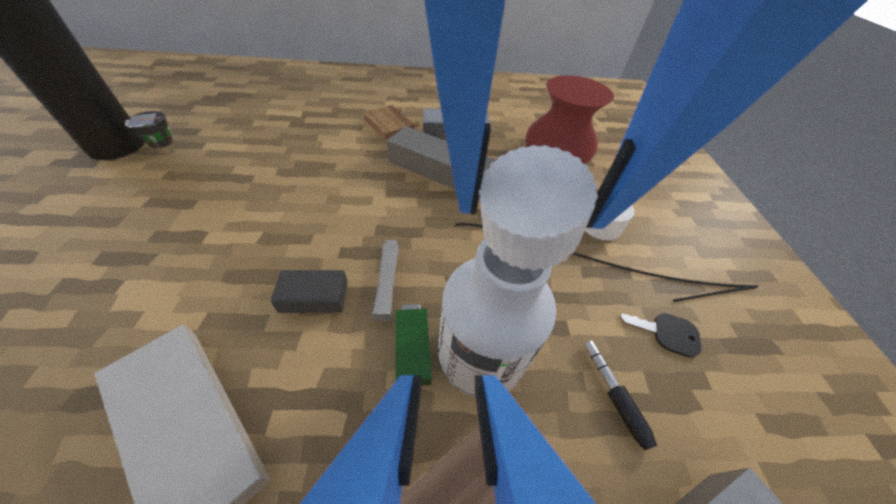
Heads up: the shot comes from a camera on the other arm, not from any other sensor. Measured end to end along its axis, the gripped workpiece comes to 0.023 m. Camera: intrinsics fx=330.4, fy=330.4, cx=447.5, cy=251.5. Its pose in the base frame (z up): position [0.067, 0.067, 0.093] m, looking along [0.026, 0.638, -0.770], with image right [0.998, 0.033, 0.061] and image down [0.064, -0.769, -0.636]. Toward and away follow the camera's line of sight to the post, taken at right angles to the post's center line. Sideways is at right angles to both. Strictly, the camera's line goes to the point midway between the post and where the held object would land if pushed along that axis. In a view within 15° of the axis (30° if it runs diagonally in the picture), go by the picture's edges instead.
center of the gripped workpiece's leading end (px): (531, 226)
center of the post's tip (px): (514, 258)
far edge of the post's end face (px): (522, 234)
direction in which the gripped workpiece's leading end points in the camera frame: [0.15, 0.45, 0.88]
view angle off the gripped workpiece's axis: 31°
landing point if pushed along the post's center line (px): (520, 255)

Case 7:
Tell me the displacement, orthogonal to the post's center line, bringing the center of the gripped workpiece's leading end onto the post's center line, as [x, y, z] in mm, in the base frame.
[-2.9, -2.0, 0.0]

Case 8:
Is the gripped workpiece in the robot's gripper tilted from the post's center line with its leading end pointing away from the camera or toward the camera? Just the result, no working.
away

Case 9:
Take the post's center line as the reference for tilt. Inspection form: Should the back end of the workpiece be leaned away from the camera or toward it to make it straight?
The back end should be leaned 16° away from the camera.

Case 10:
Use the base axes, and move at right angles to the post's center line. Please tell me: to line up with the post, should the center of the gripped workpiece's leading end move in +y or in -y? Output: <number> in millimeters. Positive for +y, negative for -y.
-2.0

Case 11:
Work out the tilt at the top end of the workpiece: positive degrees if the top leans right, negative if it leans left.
-6°

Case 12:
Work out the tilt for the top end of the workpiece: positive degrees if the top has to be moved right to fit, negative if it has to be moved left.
+6°

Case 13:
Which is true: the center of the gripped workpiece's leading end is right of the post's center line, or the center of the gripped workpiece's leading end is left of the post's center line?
right

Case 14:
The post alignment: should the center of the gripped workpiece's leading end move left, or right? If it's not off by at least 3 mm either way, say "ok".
ok

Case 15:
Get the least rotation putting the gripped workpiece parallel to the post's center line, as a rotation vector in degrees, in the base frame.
[-13, 12, 0]

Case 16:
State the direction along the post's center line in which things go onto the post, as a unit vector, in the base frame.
[0.00, 0.00, -1.00]

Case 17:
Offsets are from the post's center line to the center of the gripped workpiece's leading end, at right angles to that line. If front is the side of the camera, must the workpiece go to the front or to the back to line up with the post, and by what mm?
To the front, 2.9 mm.
